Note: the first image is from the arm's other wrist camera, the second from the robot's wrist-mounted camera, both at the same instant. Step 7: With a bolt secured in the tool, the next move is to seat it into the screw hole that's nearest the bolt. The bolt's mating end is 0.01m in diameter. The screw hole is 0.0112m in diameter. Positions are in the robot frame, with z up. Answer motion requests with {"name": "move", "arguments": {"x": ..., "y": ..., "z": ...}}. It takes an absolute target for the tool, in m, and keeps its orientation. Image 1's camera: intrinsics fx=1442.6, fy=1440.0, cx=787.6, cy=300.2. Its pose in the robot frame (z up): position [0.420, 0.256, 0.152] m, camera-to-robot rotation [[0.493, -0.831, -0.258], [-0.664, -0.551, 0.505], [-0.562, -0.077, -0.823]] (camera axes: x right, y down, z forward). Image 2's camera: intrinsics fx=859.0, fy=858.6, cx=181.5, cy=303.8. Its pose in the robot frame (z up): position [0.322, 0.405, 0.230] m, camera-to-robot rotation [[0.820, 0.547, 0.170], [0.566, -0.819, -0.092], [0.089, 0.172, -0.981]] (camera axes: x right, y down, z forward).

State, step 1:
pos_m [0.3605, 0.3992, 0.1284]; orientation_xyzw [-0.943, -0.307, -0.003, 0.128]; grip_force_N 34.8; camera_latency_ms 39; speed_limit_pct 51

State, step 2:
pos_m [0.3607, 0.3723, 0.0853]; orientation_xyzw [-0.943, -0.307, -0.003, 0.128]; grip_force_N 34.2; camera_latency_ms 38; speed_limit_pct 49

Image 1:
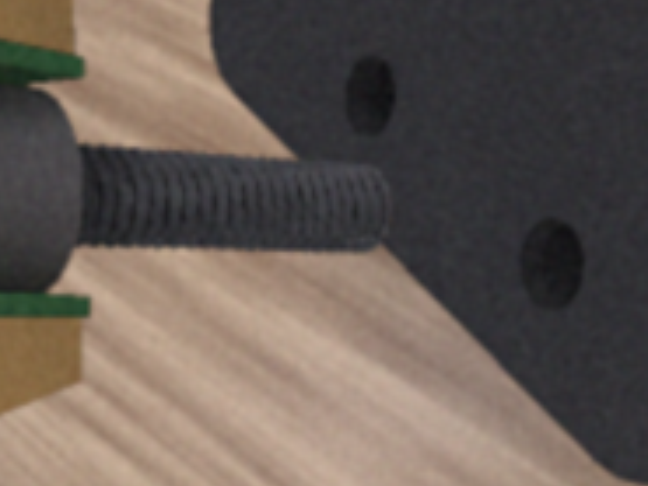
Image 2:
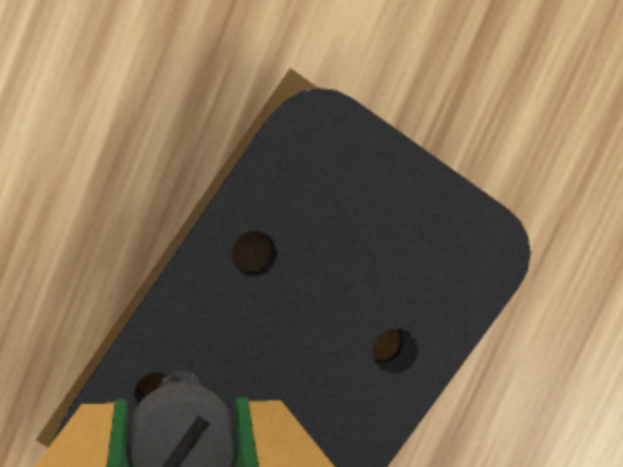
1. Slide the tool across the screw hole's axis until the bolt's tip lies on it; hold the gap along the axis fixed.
{"name": "move", "arguments": {"x": 0.3590, "y": 0.3643, "z": 0.0851}}
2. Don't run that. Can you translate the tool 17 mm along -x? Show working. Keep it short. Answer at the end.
Now at [0.3607, 0.3723, 0.0853]
Move by [-0.0170, 0.0000, 0.0000]
x: 0.3607 - 0.0170 = 0.3437
y: 0.3723 + 0.0000 = 0.3723
z: 0.0853 + 0.0000 = 0.0853
Final answer: {"name": "move", "arguments": {"x": 0.3437, "y": 0.3723, "z": 0.0853}}
